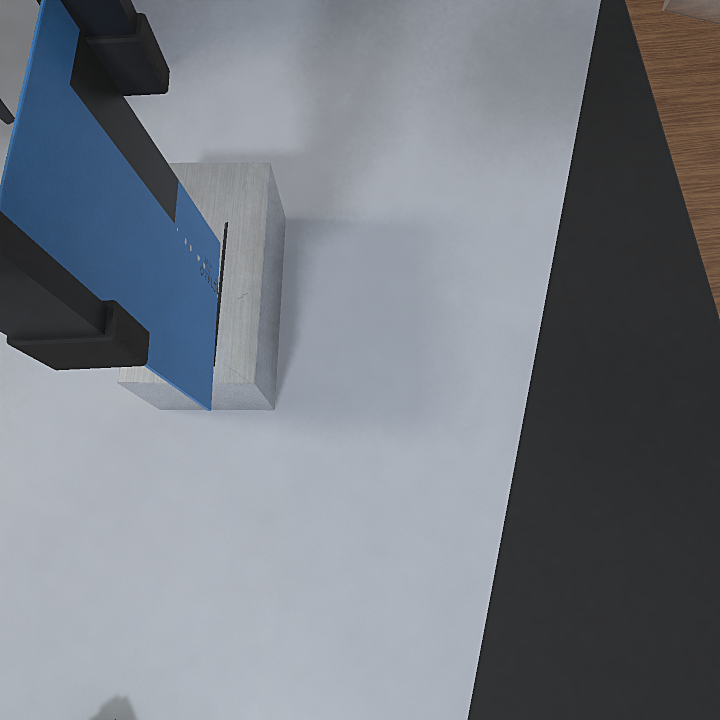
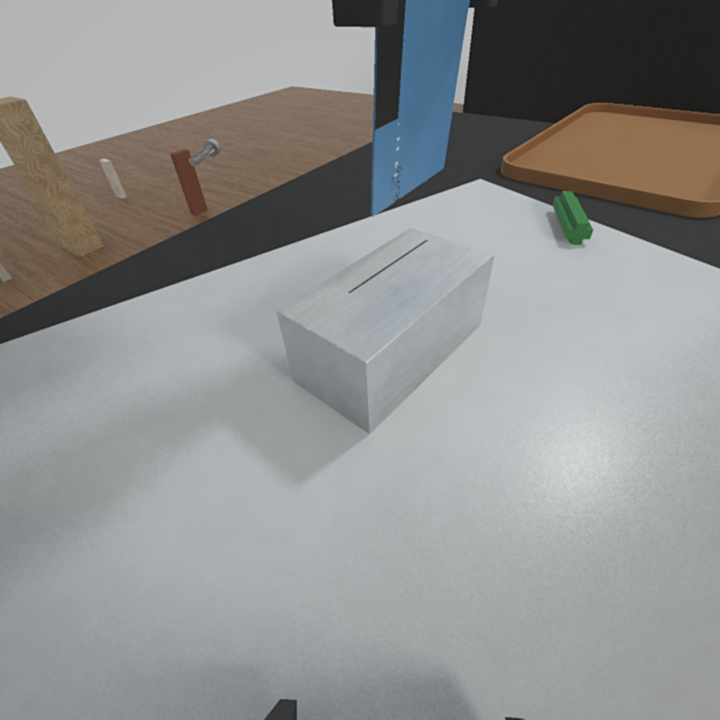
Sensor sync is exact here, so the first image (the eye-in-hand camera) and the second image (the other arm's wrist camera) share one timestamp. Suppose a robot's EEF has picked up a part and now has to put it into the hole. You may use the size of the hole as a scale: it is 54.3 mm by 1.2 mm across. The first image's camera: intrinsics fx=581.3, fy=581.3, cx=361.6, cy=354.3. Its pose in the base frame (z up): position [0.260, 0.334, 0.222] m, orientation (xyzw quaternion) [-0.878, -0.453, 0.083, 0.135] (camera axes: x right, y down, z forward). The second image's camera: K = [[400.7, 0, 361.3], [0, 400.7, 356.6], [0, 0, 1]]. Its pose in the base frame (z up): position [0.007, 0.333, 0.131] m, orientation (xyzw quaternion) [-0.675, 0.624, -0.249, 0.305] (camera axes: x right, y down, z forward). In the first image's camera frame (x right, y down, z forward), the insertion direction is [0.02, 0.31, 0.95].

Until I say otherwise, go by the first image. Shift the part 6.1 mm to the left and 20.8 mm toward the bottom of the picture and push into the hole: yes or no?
No. That move goes the wrong way. Swing the part's top 6° to the right and 3° toward the bottom of the picture, pivoting on its tip. Turn it 3° clockwise, as seen from its top. Move the part 6.1 mm to the left and 20.8 mm toward the top of the picture. Then guide it straight in.
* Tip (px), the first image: (214, 322)
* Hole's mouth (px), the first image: (220, 291)
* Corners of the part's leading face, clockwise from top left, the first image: (217, 247), (220, 247), (211, 406), (208, 406)
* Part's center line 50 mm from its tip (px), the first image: (131, 229)
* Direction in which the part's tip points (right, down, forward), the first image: [0.12, 0.35, 0.93]
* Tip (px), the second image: (410, 190)
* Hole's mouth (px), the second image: (391, 264)
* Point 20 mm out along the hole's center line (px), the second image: (391, 219)
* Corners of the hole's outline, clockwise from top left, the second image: (349, 291), (424, 240), (427, 241), (351, 292)
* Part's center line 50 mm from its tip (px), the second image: (424, 45)
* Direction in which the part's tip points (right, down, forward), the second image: [0.00, 0.65, 0.76]
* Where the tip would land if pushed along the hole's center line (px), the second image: (408, 241)
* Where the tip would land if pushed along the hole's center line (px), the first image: (233, 348)
